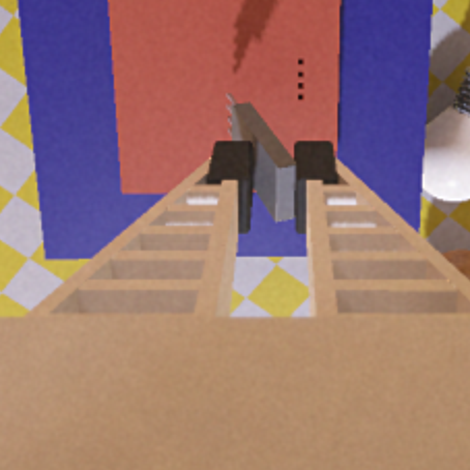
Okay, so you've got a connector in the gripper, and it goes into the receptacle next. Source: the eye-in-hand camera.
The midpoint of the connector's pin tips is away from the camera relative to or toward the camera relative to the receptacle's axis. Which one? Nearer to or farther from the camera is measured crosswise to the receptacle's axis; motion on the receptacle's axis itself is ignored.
Away
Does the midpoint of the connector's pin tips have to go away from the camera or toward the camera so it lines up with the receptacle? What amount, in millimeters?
4 mm toward
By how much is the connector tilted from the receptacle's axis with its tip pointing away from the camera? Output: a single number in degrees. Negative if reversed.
-9
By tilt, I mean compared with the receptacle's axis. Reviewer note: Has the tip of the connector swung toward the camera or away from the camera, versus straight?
The tip has swung 9° toward the camera.
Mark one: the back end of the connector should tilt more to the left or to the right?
left
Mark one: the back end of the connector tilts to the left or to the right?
right
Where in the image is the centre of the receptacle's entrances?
(300, 79)
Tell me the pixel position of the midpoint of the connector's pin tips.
(229, 111)
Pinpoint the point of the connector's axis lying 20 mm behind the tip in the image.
(263, 160)
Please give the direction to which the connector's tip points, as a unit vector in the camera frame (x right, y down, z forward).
[-0.36, -0.44, 0.82]
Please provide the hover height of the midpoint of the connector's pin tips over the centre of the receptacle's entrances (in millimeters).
8
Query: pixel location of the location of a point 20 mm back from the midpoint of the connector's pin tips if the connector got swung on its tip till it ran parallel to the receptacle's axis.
(224, 149)
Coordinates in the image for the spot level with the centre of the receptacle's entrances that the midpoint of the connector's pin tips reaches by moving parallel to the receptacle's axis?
(230, 99)
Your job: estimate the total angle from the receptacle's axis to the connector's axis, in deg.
22
